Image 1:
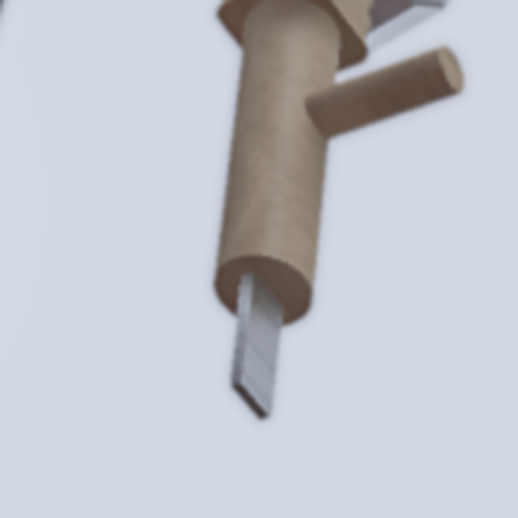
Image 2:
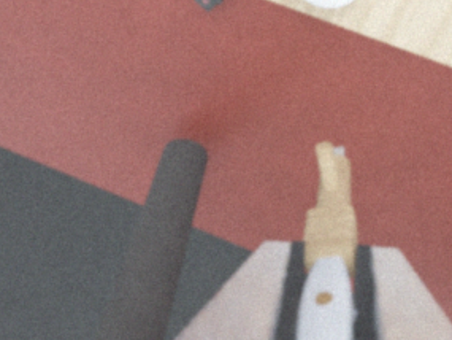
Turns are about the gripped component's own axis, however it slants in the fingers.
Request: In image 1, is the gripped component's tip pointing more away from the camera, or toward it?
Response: toward

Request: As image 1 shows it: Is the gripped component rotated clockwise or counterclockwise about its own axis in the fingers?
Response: clockwise

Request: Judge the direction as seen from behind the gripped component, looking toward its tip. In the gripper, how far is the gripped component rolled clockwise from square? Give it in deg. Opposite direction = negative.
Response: -12

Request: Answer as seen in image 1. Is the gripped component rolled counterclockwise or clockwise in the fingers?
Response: clockwise
